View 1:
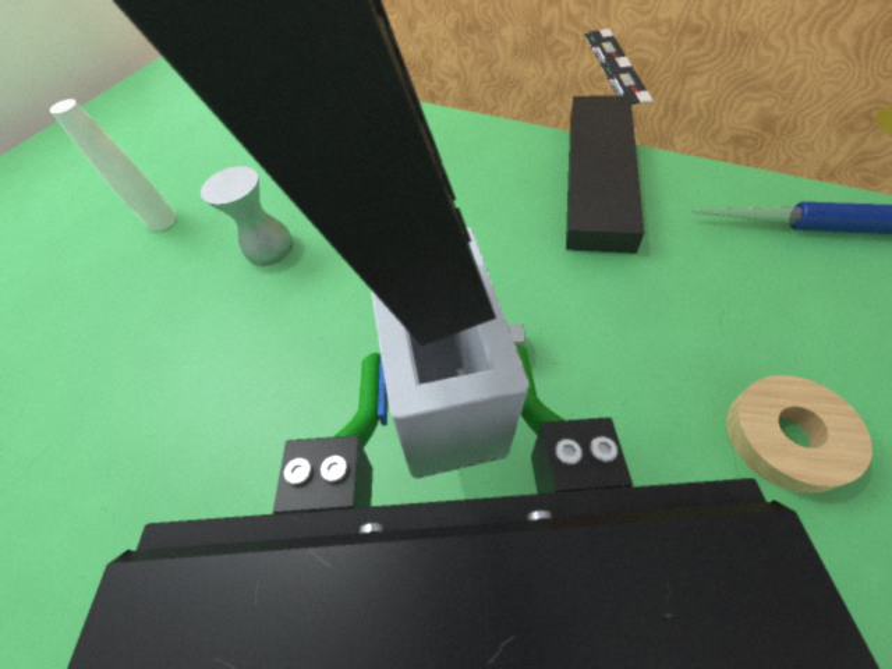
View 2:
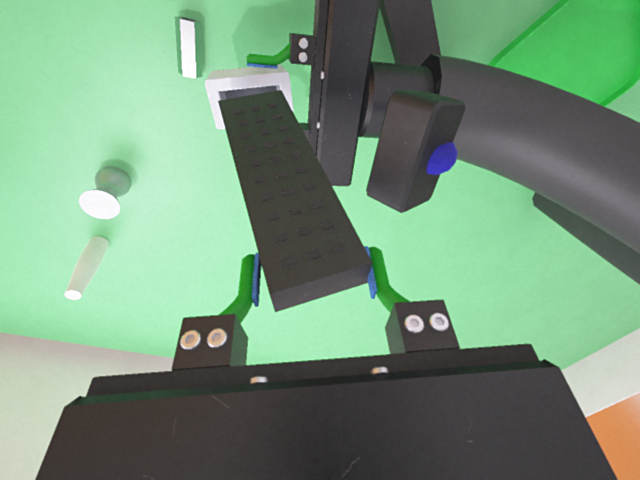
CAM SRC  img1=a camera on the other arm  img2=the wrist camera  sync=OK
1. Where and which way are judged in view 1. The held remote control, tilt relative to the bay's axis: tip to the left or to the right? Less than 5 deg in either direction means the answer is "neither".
right
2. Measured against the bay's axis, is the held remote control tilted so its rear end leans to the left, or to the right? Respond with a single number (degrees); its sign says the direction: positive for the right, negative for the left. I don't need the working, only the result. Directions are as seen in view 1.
-15
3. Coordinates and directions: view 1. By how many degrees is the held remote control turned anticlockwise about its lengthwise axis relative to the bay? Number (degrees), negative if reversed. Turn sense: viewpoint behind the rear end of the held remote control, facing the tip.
1
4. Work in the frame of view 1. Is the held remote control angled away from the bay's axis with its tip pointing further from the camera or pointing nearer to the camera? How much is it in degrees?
further, 10 deg
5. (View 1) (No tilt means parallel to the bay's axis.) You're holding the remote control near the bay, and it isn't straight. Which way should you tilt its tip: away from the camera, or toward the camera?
toward
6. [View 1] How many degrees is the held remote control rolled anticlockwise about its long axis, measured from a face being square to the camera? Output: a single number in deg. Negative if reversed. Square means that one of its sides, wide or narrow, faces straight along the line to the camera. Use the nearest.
-9
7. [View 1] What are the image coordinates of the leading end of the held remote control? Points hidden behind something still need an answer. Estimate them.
(434, 255)
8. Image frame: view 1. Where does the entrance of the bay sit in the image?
(437, 306)
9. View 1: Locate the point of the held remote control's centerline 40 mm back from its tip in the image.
(342, 84)
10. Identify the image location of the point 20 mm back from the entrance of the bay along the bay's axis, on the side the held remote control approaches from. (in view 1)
(433, 247)
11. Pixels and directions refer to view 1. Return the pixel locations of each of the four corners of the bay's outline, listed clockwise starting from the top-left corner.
(392, 255), (451, 245), (491, 368), (419, 382)
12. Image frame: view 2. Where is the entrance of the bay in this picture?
(252, 101)
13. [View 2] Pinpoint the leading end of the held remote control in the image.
(252, 107)
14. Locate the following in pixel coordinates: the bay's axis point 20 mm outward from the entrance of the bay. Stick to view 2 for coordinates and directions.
(252, 108)
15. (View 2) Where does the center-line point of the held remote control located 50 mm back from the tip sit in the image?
(270, 154)
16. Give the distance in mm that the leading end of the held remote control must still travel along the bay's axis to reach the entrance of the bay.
17.7 mm
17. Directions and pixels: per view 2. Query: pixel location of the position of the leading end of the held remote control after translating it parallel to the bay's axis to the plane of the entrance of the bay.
(252, 101)
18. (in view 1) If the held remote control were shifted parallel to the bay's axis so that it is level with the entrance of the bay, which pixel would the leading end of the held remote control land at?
(437, 306)
